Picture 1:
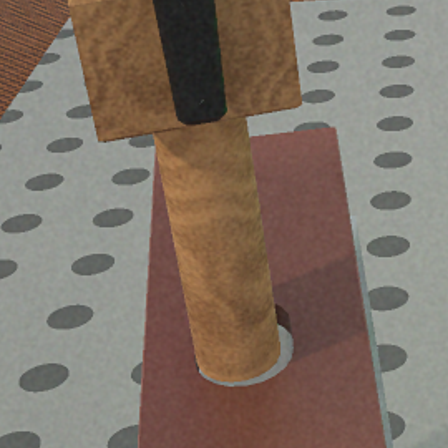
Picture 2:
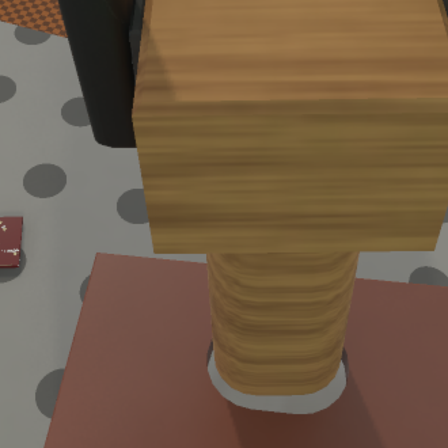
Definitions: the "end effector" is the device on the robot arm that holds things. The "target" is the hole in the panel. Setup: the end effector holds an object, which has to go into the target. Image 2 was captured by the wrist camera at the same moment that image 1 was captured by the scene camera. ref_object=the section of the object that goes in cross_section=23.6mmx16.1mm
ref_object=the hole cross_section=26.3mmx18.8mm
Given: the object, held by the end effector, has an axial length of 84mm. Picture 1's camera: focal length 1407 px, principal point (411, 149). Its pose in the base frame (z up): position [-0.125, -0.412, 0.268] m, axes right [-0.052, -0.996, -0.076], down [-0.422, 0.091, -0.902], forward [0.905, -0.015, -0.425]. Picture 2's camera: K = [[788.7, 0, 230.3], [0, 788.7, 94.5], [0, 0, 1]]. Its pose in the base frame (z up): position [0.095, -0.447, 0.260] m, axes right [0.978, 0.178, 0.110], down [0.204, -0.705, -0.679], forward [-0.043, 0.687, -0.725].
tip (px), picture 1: (236, 341)
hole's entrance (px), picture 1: (243, 340)
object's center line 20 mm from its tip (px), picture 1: (222, 258)
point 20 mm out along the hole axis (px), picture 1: (230, 257)
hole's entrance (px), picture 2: (277, 361)
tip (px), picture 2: (277, 353)
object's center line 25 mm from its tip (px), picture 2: (280, 282)
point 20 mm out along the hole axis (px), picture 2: (282, 307)
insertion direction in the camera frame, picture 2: [0.00, 0.69, 0.72]
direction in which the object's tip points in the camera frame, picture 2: [0.02, 0.70, 0.72]
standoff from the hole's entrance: 0 mm
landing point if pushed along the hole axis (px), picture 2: (277, 353)
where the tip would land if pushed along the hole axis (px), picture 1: (236, 342)

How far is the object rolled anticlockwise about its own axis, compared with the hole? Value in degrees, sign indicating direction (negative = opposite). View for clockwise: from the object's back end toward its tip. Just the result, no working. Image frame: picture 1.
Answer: +7

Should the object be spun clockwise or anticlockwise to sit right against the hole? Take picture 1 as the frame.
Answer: clockwise

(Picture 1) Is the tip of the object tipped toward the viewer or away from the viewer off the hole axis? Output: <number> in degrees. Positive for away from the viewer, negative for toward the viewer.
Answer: +1

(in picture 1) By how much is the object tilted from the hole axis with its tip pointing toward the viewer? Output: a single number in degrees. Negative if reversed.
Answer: -1

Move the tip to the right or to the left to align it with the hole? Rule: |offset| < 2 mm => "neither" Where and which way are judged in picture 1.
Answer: neither

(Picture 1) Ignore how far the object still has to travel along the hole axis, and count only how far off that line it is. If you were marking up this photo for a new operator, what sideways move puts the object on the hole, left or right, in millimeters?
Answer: Right, 1 mm

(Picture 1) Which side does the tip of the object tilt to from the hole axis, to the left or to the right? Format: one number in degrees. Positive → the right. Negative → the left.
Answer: 0

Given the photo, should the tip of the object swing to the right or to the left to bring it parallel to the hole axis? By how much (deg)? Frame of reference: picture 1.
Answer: 0°

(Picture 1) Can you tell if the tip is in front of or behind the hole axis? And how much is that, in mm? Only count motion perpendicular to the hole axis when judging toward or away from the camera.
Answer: 0 mm
